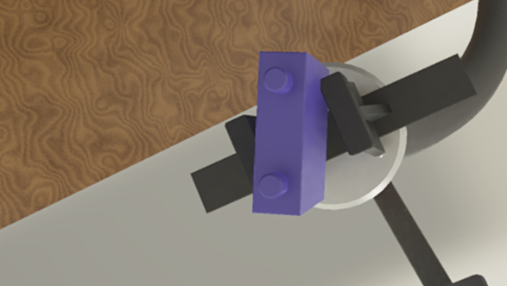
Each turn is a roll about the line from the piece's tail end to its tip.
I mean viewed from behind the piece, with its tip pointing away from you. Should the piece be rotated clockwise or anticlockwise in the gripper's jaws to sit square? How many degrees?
clockwise, 26°

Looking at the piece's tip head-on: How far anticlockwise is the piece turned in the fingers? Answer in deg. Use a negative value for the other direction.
-26

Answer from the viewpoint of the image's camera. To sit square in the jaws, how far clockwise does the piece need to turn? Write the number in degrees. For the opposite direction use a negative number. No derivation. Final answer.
-26

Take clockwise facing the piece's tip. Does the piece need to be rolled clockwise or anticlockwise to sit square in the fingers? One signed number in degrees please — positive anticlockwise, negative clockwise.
26
